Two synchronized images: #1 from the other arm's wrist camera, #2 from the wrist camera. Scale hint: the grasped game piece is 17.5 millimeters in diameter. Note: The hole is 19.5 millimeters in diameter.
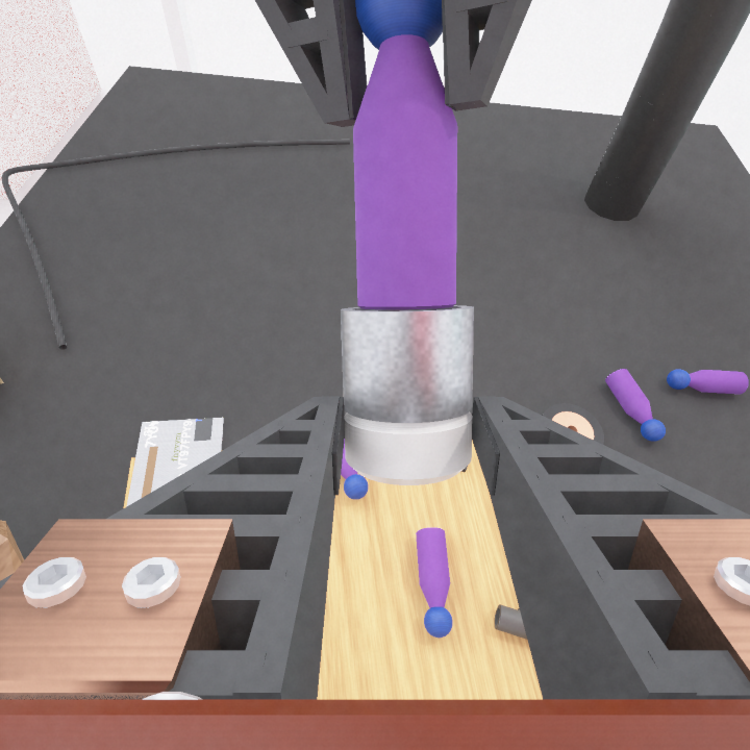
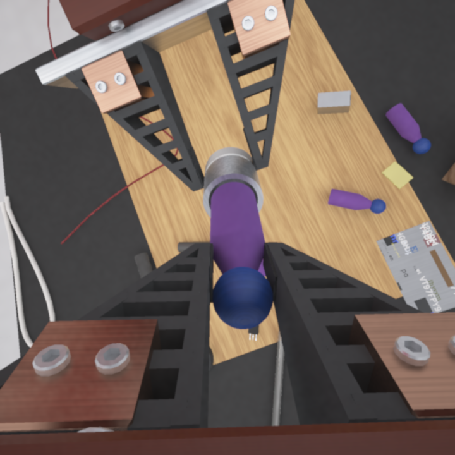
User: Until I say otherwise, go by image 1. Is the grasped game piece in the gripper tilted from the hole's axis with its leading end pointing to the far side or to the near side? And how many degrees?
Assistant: 0°
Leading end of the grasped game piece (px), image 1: [406, 307]
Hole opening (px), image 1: [406, 308]
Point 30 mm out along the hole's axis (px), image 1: [404, 128]
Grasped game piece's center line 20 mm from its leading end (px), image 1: [405, 190]
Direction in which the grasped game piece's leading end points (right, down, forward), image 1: [0.02, 0.98, 0.18]
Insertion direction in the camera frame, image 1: [0.02, 0.98, 0.18]
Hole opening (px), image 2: [233, 201]
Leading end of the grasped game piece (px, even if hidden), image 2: [233, 201]
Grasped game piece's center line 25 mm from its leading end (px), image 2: [237, 240]
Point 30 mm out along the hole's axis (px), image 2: [238, 249]
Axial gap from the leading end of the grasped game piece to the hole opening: 0 mm
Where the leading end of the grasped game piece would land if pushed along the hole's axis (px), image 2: [233, 201]
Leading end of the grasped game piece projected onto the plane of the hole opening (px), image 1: [406, 308]
